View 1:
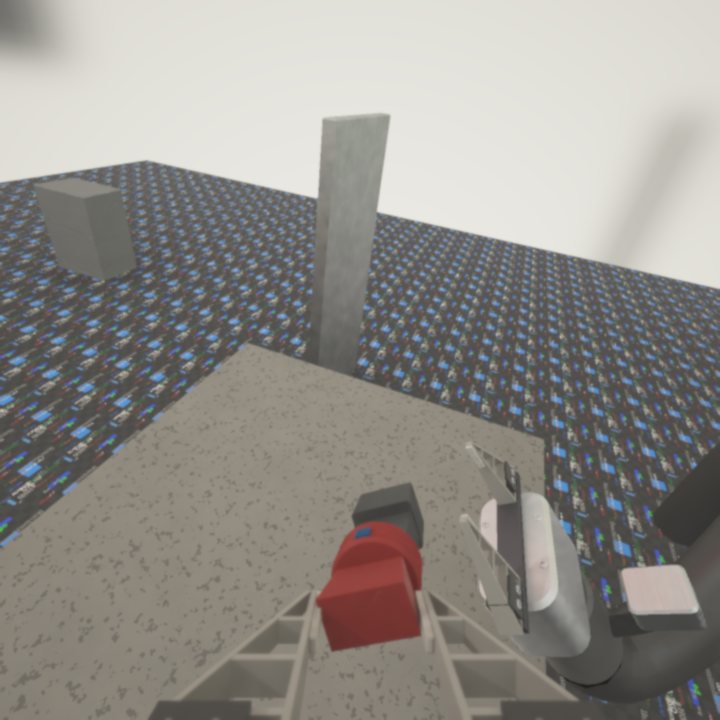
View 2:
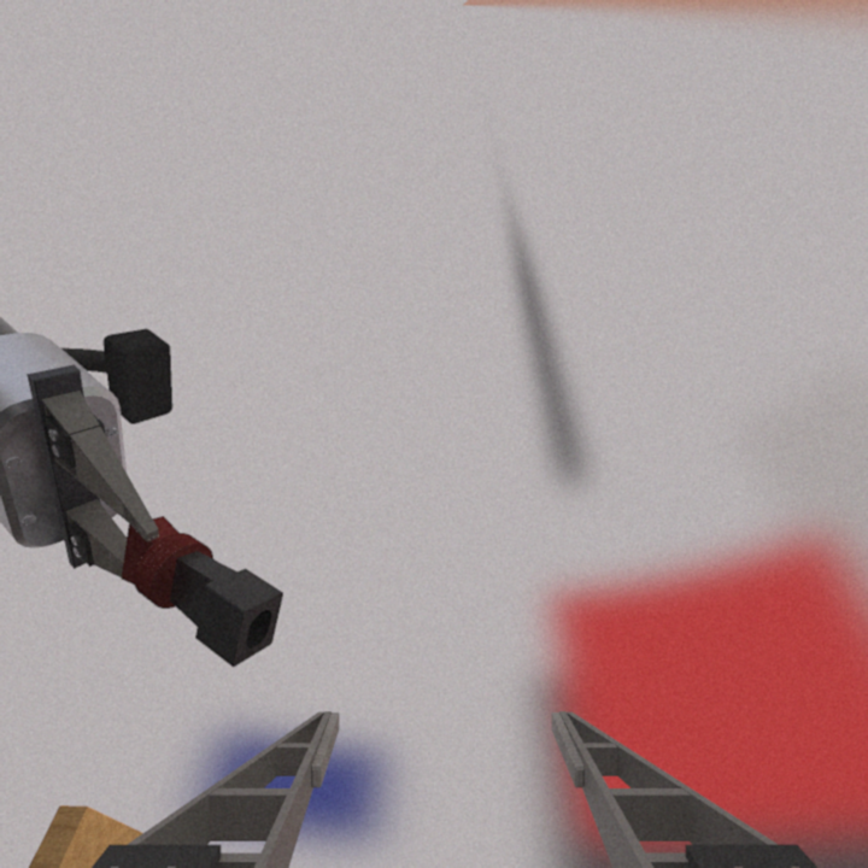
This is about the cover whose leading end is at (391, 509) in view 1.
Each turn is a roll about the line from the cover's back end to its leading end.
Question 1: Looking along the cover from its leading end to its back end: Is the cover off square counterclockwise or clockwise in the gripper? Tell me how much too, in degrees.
clockwise, 18°
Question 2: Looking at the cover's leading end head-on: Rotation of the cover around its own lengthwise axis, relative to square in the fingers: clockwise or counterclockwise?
clockwise
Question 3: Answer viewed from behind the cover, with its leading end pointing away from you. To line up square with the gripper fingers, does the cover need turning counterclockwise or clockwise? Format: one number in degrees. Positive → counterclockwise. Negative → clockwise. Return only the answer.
-18
